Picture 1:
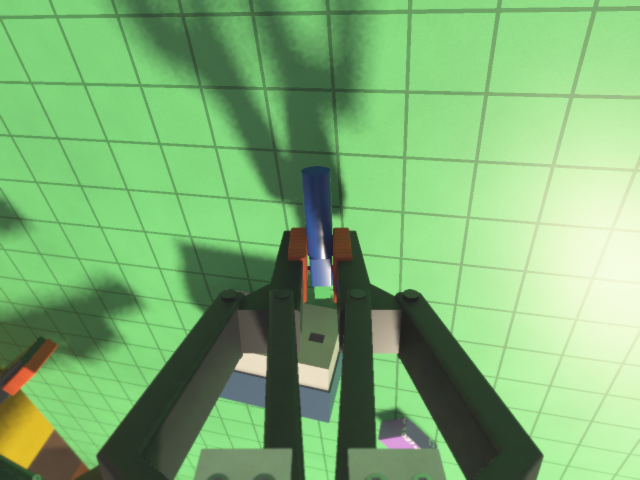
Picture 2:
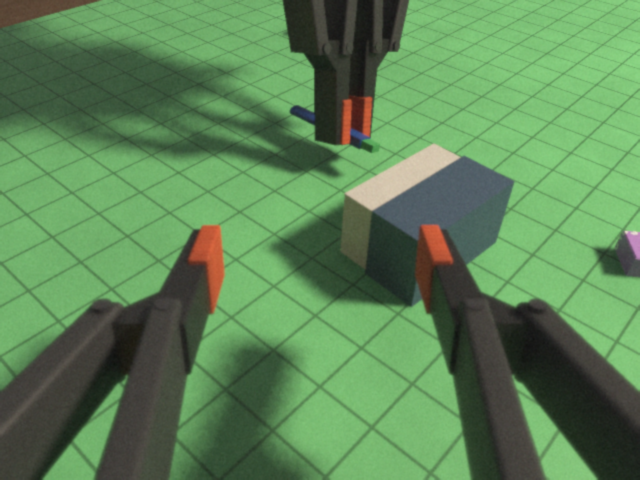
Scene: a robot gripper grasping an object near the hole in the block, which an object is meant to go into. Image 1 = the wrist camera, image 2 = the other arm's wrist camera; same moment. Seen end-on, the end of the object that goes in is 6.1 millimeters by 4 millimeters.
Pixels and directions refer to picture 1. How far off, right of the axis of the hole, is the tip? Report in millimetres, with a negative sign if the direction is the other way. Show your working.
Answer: Tip at (322, 294), hole at (316, 337)
Gap along the axis ≈ 29.0 mm
Pushed straight in, it lands at (322, 339)
Its miss has a component of 5.8 px right
Scale that way ≈ 2.28 px/mm
Offset = 5.8 / 2.28 = 2.5 mm
Answer: 2.5

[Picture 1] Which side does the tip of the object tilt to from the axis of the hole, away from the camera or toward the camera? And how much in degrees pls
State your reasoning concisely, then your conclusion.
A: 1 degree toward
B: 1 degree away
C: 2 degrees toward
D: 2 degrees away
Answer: Tip at (322, 294)
50 mm back along its center line: (316, 190)
If it were straight, that would be at (323, 193)
The difference has a component of 3.4 px away from the camera
At about 1.78 px/mm, that's 3.4 / 1.78 = 1.9 mm
Its rear end leans asin(1.9 / 50) = 2° that way, so its tip points toward the camera
Answer: C

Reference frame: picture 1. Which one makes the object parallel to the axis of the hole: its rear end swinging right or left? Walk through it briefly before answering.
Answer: Tip at (322, 294)
50 mm back along its center line: (316, 190)
If it were straight, that would be at (323, 193)
The difference has a component of 6.8 px left
At about 3.01 px/mm, that's 6.8 / 3.01 = 2.3 mm
Its rear end leans asin(2.3 / 50) = 3° that way, so its tip points right
Answer: right

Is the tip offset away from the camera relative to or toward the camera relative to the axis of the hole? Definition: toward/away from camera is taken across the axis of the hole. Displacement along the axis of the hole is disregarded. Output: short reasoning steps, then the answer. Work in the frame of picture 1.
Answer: Picture 1: tip at (322, 294), hole at (316, 337)
Picture 2: tip at (375, 148), hole at (417, 176)
Let g be the gap along the axis, d the offset away from picture 1's camera, and s the offset to the right in picture 1
s ≈ 2.5 mm
In picture 1 it looks 16.8 mm out along the axis: 0.6 g + 0.8 d - 0.01 s = 16.8
In picture 2 it looks 24.8 mm out along the axis: 0.89 g - 0.2 d - 0.42 s = 24.8
Solving: g = 28.9 mm, d = -0.6 mm
Answer: toward

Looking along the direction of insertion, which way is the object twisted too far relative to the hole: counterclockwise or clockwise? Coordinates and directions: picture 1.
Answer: counterclockwise
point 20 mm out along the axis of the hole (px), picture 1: (316, 308)
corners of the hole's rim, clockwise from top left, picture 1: (310, 332), (325, 335), (322, 343), (308, 340)
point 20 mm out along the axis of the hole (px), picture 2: (385, 158)
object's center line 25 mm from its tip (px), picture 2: (339, 131)
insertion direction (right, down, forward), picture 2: [0.68, 0.50, -0.53]
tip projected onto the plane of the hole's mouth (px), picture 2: (421, 174)

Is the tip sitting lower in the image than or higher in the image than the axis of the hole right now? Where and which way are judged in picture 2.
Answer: higher

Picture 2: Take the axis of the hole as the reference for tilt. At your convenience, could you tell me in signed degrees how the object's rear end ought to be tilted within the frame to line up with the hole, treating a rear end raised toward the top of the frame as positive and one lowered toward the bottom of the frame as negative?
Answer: +3°

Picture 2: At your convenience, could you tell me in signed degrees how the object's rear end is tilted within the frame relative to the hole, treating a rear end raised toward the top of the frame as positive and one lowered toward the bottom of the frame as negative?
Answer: -3°
